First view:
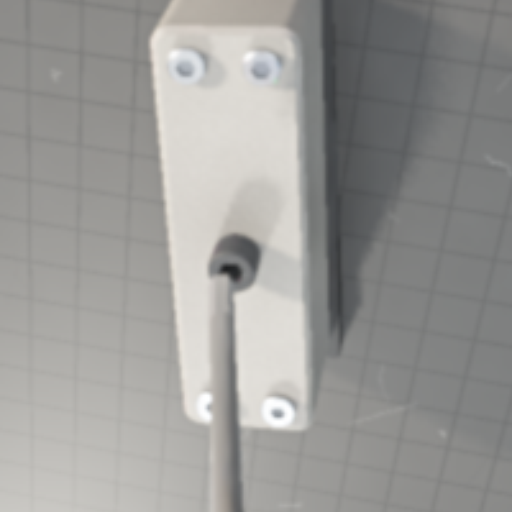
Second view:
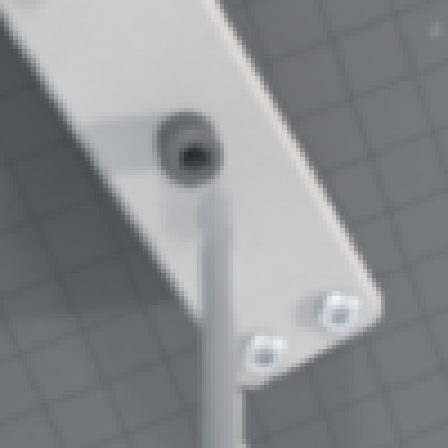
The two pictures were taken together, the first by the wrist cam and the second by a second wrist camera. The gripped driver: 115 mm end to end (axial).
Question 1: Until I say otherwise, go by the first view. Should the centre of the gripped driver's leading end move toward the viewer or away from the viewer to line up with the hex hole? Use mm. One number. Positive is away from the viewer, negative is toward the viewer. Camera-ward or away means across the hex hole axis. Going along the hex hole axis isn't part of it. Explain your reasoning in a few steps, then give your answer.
The first view: tip at (221, 283), hex hole at (231, 273)
The second view: tip at (215, 201), hex hole at (193, 160)
Let g be the gap along the axis, d the offset away from the first view's camera, and s the offset to the right in the first view
s ≈ -0.9 mm
In the first view it looks 1.9 mm out along the axis: 0.57 g + 0.82 d = 1.9
In the second view it looks 5.3 mm out along the axis: 0.49 g - 0.85 d - 0.17 s = 5.3
Solving: g = 6.6 mm, d = -2.3 mm
=> 2.3
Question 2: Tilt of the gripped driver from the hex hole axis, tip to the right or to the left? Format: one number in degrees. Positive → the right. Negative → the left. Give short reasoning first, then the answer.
Tip at (221, 283)
30 mm back along its center line: (224, 412)
If it were straight, that would be at (177, 411)
The difference has a component of 44.7 px to the right
At about 7.74 px/mm, that's 44.7 / 7.74 = 5.8 mm
Its rear end leans asin(5.8 / 30) = 11° that way, so its tip points to the left
=> -11
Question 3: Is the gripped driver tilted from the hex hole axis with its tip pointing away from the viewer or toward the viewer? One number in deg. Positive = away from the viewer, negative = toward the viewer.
4
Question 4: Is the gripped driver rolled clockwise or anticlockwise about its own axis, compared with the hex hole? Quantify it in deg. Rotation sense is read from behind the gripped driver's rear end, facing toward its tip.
Can't tell exactly from this view: somewhere between 27° clockwise and 3° anticlockwise. I'd look again from closer, or from another side.
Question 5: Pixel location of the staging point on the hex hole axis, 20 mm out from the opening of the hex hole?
(205, 350)
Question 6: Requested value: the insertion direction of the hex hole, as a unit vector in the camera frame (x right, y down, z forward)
[0.19, -0.50, 0.84]
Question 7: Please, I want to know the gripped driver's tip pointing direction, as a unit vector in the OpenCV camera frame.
[-0.01, -0.50, 0.86]
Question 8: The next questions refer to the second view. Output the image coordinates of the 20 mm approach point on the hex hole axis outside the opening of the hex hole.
(229, 244)
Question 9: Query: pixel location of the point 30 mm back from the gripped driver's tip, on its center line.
(220, 369)
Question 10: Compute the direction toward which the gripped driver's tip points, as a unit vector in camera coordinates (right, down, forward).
[-0.01, -0.50, 0.86]
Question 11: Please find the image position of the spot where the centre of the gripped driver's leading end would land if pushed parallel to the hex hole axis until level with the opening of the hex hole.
(204, 174)
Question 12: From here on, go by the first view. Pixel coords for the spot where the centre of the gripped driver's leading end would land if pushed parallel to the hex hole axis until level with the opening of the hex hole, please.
(229, 260)
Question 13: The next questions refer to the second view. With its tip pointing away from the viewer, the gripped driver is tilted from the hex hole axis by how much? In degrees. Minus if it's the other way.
-1
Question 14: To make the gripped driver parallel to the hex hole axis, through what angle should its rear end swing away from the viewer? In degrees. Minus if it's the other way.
-1
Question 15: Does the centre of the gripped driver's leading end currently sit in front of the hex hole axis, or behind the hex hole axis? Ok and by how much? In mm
Behind, 2.4 mm
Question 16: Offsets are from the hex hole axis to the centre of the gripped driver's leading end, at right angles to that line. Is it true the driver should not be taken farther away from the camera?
Yes
